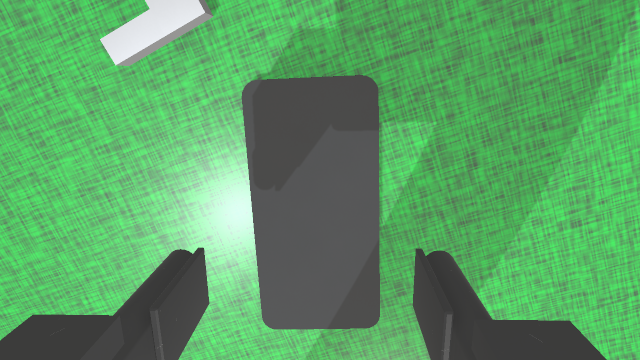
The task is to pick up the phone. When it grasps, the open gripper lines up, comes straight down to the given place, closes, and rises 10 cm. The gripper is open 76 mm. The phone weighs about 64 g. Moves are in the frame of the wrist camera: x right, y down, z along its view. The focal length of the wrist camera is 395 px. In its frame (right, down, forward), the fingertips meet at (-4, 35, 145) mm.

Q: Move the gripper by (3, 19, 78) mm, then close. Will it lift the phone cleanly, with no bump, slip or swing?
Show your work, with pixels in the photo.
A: Open fingertips: (252, 275) and (386, 276)
Their height above the table: 6 mm
Way in: clear.
The fingers overlap it by 3 mm from their tips.
Width at the pads: 67 mm
Once gripped, the pads press on it head-on.
Weight: about 64 g
Center of mass: (315, 211), 38 mm horizontally from the middle of where it's gripped
The pads can hold that.
Answer: Yes

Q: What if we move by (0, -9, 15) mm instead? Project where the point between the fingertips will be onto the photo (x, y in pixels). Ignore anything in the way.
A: (310, 245)

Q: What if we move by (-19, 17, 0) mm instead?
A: (258, 321)

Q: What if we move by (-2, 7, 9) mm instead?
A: (303, 289)

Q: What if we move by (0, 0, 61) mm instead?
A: (312, 248)

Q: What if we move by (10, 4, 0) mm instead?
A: (335, 287)

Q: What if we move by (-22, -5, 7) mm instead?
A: (252, 259)

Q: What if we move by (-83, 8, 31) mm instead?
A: (124, 278)

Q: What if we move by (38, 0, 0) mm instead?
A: (412, 277)
